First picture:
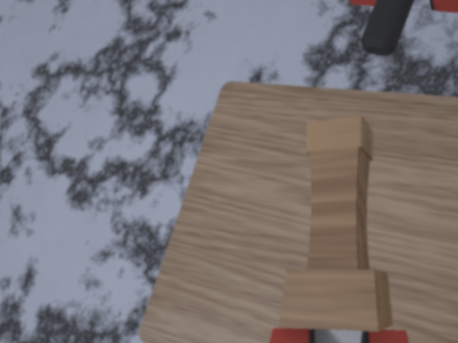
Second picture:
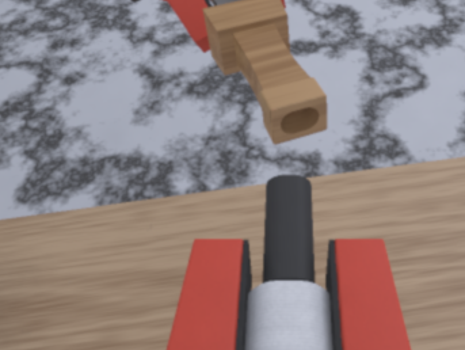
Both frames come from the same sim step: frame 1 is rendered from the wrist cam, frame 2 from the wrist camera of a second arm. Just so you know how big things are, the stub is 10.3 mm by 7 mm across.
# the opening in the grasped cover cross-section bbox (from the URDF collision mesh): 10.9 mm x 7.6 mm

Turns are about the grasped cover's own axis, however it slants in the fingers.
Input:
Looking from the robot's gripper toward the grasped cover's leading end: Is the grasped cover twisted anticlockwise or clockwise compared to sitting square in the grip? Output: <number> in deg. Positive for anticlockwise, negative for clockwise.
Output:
18

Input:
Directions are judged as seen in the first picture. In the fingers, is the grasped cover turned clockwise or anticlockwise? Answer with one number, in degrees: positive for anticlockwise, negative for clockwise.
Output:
18

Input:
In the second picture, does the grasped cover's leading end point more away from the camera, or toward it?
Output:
Toward
